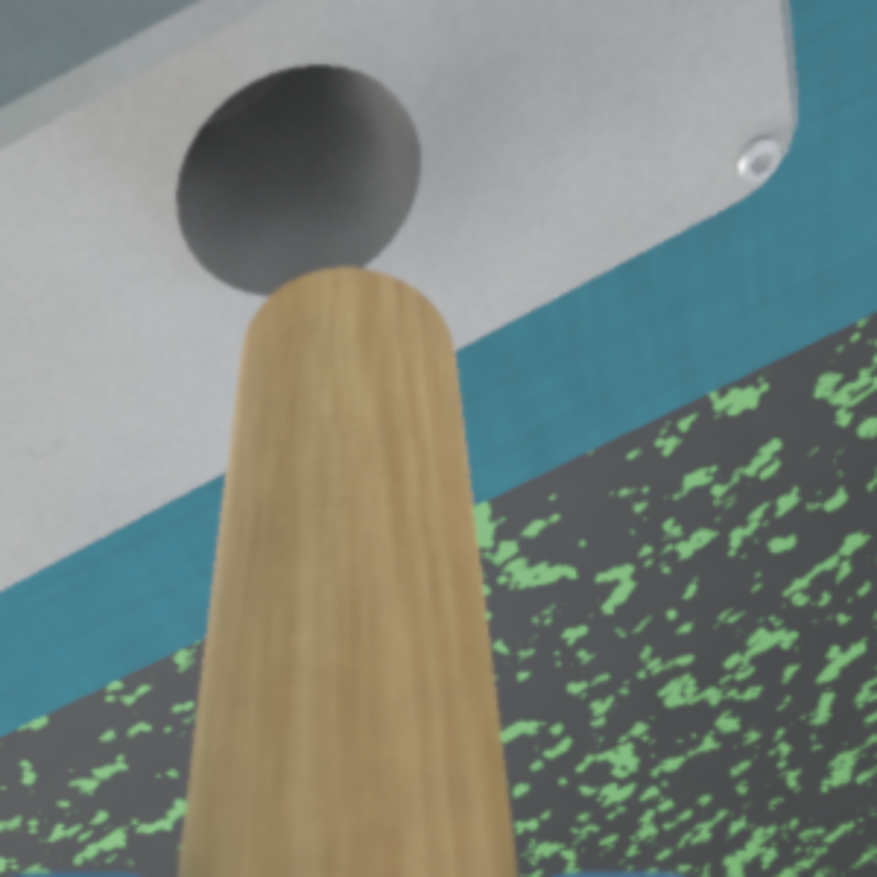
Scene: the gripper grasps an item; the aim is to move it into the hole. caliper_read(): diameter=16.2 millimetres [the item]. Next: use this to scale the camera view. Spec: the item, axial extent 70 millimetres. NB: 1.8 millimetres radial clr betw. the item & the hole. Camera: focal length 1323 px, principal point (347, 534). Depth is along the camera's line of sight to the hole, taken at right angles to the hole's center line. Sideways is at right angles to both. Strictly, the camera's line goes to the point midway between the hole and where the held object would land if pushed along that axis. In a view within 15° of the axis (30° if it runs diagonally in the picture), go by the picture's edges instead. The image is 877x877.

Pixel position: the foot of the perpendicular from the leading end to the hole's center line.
(344, 258)
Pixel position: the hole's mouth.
(301, 188)
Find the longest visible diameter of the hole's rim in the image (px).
258 px
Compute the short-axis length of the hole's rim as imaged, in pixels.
217 px
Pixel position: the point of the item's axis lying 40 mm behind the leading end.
(347, 743)
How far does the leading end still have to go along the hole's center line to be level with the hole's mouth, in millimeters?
10.1 mm
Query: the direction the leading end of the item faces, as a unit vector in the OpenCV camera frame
[0.00, -0.63, 0.78]
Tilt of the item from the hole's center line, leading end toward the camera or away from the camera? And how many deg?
Away, 14°
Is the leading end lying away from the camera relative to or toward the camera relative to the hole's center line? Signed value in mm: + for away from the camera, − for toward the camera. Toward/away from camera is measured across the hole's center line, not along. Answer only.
7.7
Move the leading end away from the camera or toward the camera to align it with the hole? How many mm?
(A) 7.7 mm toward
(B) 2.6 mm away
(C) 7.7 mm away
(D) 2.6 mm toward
A
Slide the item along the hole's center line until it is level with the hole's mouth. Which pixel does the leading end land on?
(307, 278)
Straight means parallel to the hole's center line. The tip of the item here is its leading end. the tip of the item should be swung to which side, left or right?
left
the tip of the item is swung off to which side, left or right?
right
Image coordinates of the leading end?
(347, 350)
